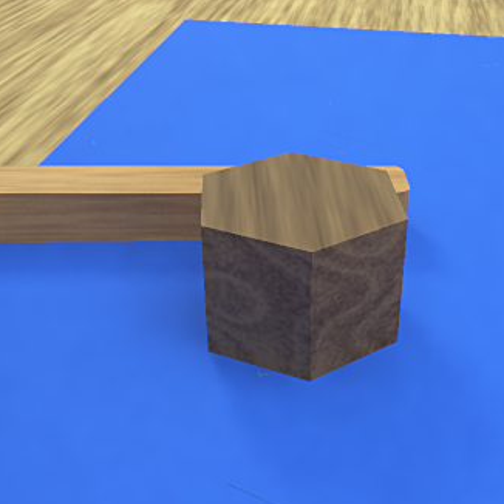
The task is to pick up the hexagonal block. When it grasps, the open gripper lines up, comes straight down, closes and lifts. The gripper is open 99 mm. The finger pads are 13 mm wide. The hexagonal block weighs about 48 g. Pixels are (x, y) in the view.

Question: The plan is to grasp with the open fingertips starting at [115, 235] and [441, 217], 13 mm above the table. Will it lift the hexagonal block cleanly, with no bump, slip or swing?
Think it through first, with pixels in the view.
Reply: Way in: clear.
The fingers overlap it by 24 mm from their tips.
They only catch its edge, so the first finger pushes it aside.
Answer: No
